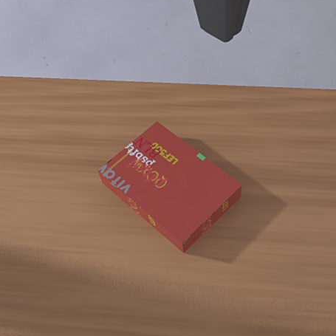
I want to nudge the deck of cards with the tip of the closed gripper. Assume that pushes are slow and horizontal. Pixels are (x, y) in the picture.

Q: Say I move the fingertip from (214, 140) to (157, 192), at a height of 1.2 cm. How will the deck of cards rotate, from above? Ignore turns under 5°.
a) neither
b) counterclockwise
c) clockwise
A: a
